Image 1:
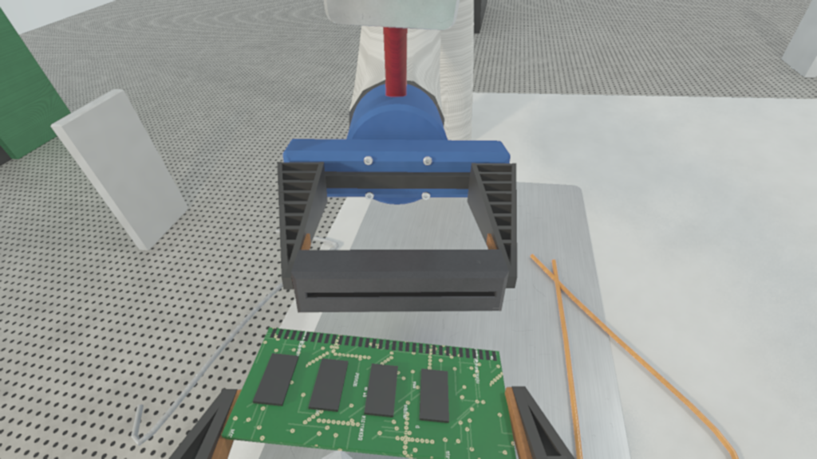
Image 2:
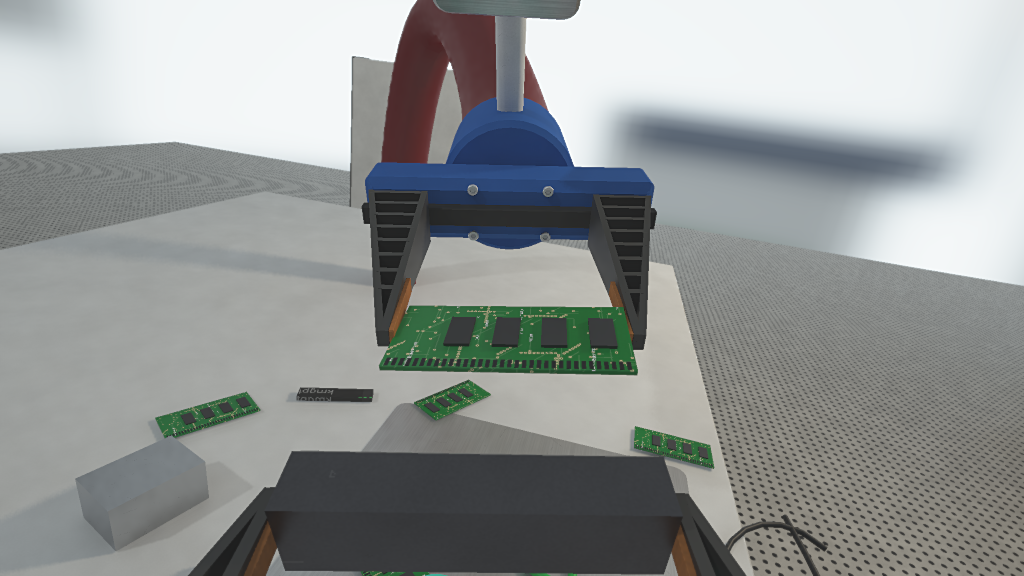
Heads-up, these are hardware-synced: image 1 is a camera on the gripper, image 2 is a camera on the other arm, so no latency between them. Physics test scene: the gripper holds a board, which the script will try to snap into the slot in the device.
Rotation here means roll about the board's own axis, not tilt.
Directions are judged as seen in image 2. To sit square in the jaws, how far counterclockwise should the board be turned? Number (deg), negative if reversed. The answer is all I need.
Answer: -3

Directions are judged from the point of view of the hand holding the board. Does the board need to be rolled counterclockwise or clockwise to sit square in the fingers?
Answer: Counterclockwise

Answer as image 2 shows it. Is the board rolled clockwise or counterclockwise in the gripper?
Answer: Counterclockwise

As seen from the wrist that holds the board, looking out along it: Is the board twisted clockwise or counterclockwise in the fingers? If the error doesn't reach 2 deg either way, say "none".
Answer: Clockwise
